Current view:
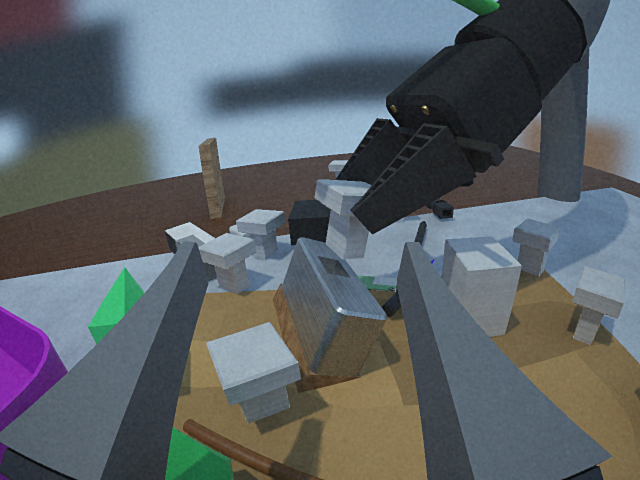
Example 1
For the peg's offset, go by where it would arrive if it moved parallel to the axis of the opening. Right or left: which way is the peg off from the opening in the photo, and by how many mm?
Right, 2.3 mm

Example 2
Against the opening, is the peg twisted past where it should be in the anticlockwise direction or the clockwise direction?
anticlockwise

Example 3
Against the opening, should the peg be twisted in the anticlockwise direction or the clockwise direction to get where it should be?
clockwise

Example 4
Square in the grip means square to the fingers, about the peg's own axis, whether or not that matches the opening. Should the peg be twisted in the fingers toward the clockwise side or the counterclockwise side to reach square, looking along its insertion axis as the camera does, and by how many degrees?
the clockwise side, 9 degrees

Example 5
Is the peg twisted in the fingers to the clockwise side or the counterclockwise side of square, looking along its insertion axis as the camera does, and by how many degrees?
the counterclockwise side, 9 degrees

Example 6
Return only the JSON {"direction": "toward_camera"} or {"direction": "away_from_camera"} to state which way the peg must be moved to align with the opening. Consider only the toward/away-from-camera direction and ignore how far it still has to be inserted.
{"direction": "toward_camera"}

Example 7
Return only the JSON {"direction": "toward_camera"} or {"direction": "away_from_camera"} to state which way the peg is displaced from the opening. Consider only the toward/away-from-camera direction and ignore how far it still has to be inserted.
{"direction": "away_from_camera"}

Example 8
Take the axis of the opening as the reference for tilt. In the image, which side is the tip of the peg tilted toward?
Right

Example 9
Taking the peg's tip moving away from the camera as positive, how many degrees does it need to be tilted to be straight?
-6°

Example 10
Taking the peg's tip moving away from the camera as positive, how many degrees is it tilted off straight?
6°
